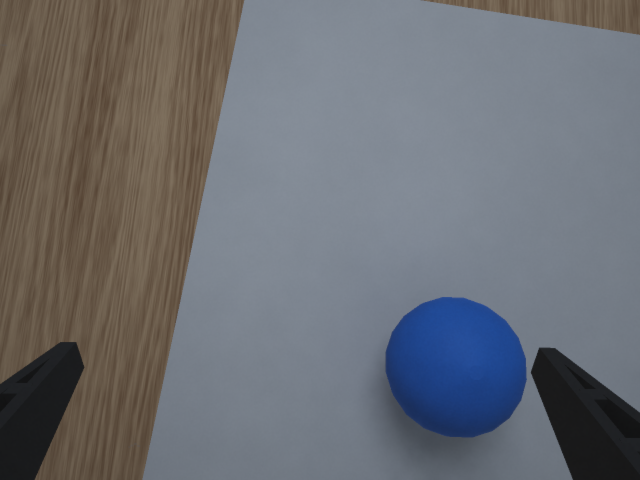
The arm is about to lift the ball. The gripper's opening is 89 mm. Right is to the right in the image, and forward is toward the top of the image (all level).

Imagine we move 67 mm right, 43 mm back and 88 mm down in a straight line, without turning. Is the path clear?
Yes.
